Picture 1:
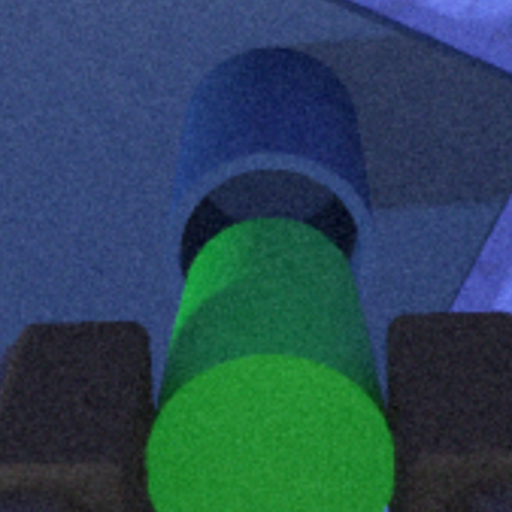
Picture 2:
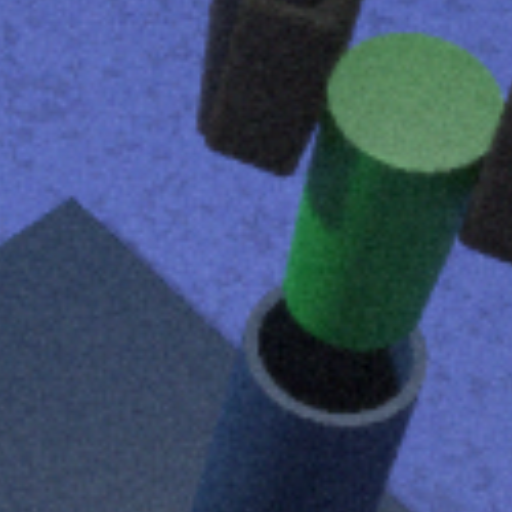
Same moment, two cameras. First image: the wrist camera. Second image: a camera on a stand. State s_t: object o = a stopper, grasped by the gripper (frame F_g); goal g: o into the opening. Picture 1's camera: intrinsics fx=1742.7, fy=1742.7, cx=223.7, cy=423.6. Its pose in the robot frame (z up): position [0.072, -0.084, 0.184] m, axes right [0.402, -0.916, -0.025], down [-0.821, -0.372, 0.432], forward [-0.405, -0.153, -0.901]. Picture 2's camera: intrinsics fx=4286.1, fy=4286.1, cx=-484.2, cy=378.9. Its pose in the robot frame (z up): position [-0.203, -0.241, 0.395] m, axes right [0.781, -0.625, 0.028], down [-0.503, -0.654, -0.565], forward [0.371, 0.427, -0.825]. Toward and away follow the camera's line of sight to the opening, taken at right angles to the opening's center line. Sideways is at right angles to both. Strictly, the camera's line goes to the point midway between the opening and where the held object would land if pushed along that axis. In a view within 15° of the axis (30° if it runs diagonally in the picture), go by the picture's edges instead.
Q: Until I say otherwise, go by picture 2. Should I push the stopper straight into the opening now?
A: Yes. It's lined up and straight, so guide it straight in.
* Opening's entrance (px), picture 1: (270,256)
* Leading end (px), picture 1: (270,299)
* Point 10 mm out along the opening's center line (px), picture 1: (270,299)
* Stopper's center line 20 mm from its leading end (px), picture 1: (270,402)
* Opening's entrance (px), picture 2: (335,349)
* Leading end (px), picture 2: (354,291)
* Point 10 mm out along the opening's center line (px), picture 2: (354,291)
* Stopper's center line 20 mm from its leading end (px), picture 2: (394,169)
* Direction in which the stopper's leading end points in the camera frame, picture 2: [-0.03, 0.57, 0.82]
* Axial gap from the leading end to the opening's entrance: 10.0 mm
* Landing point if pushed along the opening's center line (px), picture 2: (335,349)
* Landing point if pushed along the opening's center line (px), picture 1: (270,257)
